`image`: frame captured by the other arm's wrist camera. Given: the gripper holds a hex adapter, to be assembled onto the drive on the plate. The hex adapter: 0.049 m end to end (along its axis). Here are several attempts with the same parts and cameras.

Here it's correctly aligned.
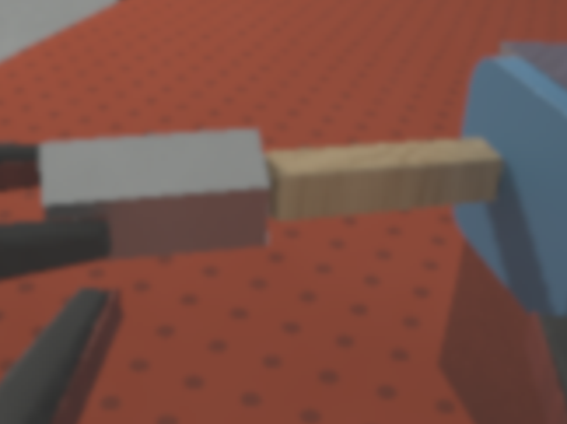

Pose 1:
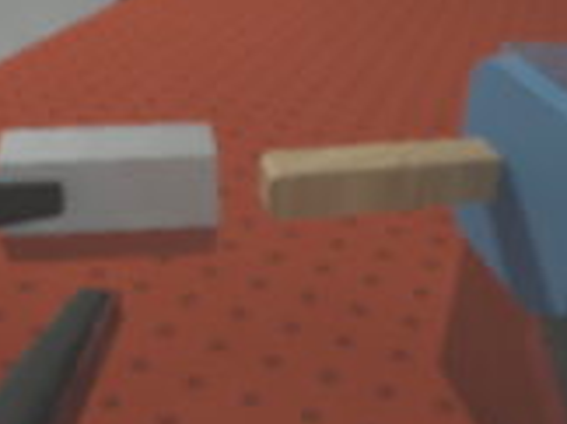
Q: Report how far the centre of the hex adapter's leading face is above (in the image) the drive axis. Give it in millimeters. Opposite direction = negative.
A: +0.6

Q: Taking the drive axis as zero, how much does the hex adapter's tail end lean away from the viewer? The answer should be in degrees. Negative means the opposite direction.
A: +3

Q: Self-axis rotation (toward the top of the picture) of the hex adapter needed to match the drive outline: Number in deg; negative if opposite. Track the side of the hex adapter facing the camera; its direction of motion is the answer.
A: -28

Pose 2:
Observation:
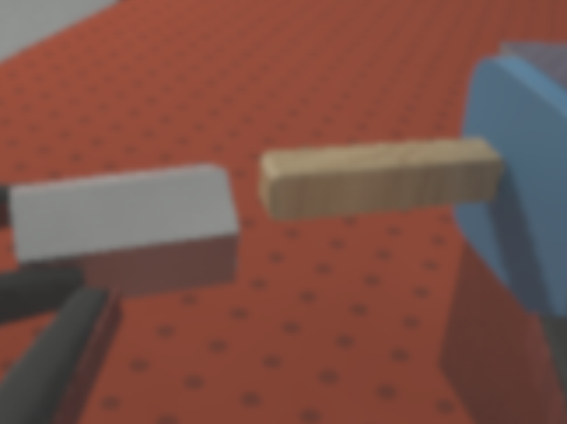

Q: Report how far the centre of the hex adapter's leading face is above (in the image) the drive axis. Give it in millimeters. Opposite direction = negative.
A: -7.4

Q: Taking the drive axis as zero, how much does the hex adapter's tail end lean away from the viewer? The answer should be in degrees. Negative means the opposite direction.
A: -3

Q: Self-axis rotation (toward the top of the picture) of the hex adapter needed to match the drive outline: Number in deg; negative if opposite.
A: +7

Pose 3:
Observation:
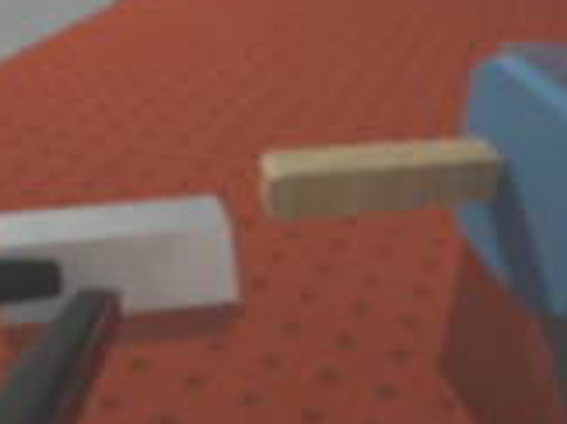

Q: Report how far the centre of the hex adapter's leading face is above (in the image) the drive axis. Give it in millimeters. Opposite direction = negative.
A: -16.7

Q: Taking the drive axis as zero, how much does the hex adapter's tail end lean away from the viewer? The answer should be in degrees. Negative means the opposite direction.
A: 0

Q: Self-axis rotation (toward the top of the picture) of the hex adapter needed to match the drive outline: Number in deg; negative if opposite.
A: -36

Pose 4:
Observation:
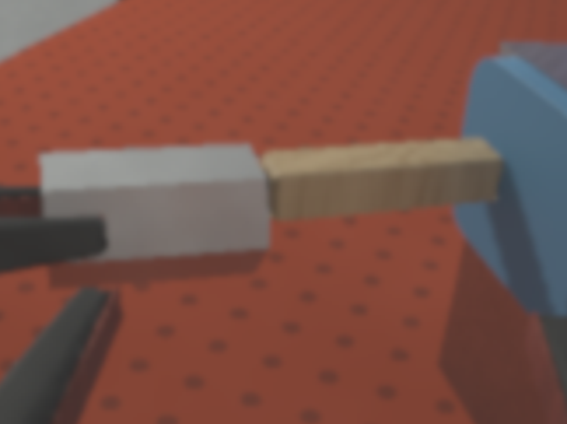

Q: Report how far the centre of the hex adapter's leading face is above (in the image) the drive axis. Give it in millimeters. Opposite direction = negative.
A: -5.0

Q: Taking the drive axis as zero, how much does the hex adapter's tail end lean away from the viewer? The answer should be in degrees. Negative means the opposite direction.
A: -3

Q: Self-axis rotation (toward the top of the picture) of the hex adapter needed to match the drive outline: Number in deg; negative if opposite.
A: -27

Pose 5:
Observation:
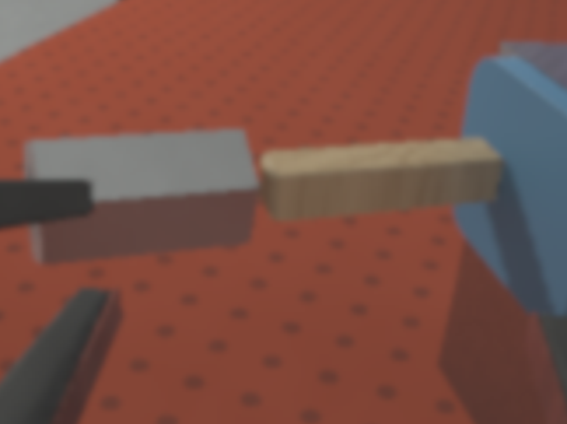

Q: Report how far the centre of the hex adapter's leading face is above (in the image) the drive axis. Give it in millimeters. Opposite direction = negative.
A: +0.8

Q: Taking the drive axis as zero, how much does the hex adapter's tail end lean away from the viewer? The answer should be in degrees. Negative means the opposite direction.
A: -10

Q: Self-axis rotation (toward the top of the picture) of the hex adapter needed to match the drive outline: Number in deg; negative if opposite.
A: +3

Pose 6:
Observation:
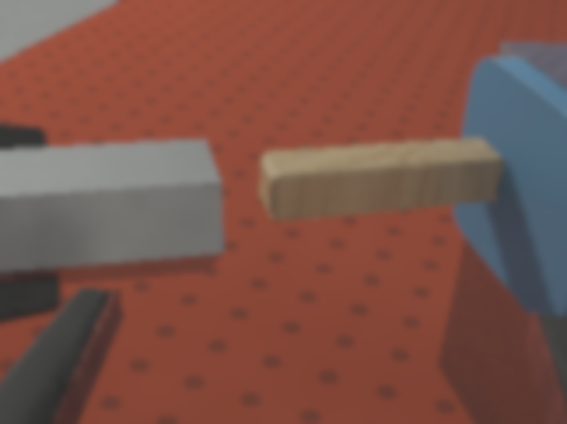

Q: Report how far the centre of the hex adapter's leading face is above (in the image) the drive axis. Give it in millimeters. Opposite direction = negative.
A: -3.4

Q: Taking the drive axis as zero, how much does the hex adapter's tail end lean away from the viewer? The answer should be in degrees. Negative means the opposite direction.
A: -4
